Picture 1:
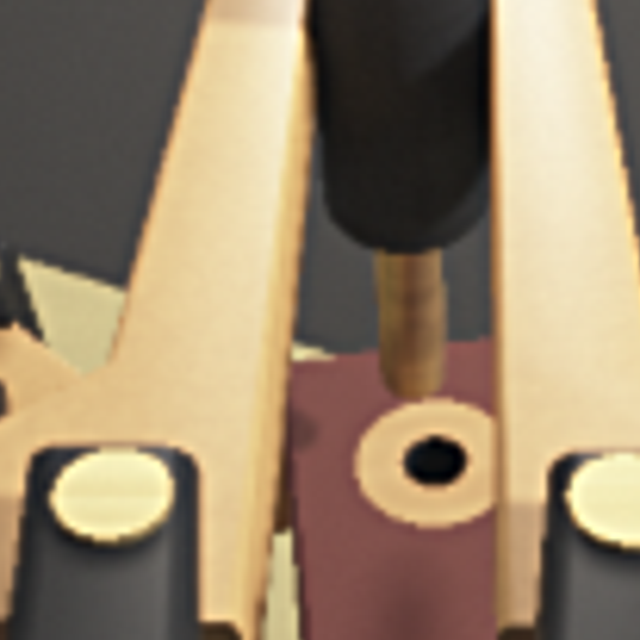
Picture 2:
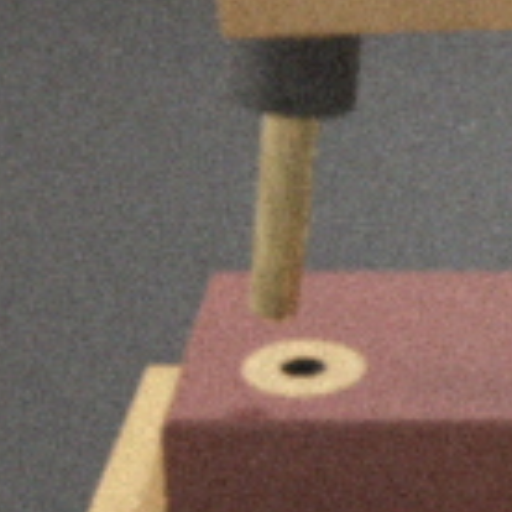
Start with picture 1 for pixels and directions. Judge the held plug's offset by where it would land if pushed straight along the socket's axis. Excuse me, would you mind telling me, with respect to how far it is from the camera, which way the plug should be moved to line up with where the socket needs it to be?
Nearer the camera

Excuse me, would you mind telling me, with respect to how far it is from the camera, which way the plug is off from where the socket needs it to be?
Too far from the camera

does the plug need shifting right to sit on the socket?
yes

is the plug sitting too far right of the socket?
no

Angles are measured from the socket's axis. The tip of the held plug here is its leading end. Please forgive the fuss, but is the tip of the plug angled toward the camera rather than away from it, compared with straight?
No
